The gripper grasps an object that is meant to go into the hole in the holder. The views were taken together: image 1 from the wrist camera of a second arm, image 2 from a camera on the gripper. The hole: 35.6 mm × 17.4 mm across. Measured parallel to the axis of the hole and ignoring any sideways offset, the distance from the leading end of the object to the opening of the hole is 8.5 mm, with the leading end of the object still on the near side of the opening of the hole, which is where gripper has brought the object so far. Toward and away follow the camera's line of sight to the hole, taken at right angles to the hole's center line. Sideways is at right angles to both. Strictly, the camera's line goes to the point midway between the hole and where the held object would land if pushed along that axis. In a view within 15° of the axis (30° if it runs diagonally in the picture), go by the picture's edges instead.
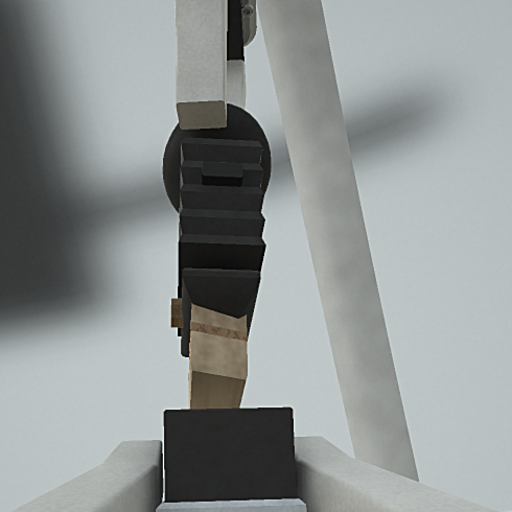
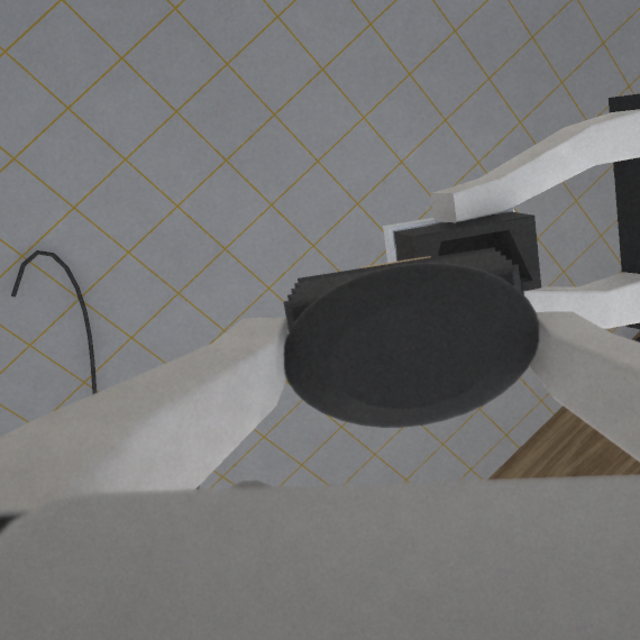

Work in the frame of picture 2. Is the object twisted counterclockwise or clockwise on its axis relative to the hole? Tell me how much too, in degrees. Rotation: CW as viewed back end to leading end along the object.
counterclockwise, 1.2 degrees
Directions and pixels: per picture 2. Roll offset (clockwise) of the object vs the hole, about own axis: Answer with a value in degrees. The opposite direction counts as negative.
-1.2
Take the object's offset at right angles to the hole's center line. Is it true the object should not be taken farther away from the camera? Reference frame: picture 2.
No
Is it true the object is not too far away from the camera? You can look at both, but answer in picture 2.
Yes
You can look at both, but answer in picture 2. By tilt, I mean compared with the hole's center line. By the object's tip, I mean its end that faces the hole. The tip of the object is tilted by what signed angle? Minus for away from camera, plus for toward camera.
-14.1°
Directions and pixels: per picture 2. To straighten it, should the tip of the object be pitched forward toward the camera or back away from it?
The tip should be pitched forward toward the camera.
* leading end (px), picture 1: x=216, y=394
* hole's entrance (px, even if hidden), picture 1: x=223, y=417
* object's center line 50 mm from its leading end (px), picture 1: x=216, y=230
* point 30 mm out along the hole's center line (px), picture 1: x=219, y=280
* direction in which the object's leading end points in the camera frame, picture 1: [0.01, 0.92, -0.40]
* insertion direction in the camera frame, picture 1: [0.03, 0.99, -0.14]
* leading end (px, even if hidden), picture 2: x=398, y=284
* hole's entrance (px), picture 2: x=478, y=263
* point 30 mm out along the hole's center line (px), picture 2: x=522, y=277
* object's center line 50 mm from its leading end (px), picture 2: x=407, y=322
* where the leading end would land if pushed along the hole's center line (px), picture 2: x=390, y=280
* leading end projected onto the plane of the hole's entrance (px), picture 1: x=217, y=427
